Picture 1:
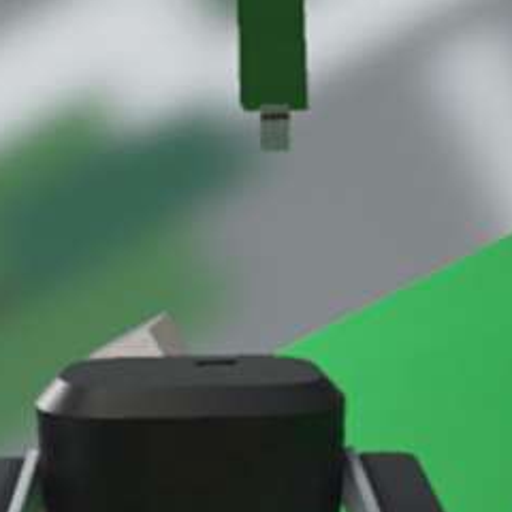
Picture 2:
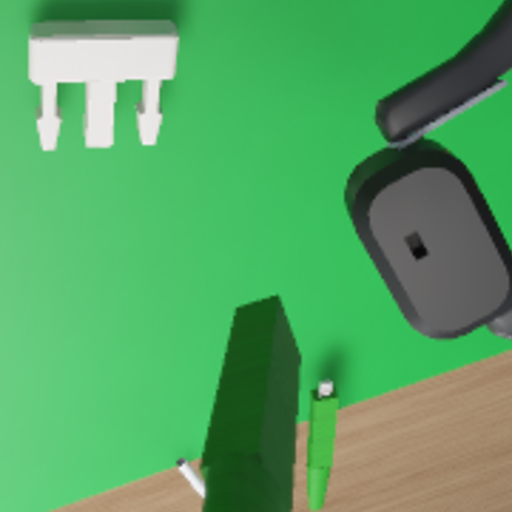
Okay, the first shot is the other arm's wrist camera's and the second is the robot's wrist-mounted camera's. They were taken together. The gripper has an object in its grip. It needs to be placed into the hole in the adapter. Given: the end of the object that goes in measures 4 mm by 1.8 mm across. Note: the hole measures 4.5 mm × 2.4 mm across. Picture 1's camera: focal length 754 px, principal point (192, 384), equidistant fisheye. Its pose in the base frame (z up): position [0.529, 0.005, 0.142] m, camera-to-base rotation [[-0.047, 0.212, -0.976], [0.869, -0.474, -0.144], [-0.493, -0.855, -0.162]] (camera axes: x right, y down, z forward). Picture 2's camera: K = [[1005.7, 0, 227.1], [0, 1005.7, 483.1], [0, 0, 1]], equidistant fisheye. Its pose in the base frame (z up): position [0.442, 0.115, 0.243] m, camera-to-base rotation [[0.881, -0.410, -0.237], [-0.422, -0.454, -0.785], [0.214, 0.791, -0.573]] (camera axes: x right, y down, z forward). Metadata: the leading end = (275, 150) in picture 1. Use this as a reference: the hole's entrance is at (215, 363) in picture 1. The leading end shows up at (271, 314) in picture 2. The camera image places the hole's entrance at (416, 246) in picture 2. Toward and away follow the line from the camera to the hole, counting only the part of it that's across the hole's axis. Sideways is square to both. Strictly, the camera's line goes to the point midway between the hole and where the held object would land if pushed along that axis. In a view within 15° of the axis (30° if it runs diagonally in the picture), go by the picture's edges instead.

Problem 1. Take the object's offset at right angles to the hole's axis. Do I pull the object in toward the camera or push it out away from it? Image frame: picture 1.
Pull it in toward the camera, 23 mm.

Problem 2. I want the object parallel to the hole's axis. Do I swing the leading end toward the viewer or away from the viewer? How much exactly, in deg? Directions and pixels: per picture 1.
Away, 5°

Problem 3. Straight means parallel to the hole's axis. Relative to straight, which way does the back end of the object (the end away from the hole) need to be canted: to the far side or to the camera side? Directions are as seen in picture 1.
Camera side

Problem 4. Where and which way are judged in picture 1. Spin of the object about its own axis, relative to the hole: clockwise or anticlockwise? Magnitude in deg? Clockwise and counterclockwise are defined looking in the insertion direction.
Unclear from this view: probably between 18° clockwise and 9° anticlockwise. A closer look or another angle would help.

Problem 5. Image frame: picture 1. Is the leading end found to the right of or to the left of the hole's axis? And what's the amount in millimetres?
Right, 7 mm

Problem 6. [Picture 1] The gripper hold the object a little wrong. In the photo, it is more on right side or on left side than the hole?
Right side
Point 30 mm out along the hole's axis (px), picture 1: (212, 89)
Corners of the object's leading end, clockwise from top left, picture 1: (262, 149), (287, 149), (288, 151), (263, 151)
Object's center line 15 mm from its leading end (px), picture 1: (273, 47)
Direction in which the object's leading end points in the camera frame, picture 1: [0.01, 0.99, 0.13]
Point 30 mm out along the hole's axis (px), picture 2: (451, 303)
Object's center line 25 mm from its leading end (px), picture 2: (260, 391)
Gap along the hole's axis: 25 mm
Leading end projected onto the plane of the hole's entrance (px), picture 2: (267, 264)
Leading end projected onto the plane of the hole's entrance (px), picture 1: (276, 332)

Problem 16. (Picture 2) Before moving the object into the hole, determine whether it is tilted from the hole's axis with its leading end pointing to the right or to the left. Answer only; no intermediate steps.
Right
